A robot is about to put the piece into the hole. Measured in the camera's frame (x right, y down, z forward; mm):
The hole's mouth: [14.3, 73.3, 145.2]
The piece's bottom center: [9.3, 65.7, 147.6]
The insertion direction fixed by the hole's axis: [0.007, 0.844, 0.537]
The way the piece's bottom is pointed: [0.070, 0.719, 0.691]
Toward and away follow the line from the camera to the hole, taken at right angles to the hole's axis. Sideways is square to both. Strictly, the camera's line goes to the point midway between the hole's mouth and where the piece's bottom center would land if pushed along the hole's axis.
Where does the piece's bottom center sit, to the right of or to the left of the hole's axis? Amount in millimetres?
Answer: 6 mm left

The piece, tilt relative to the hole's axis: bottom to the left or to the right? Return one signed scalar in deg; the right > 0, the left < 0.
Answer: 2

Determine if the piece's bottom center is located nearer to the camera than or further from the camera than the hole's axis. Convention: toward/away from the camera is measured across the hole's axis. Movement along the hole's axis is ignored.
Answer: Further

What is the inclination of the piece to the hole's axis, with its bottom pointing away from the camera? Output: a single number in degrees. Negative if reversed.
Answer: 12
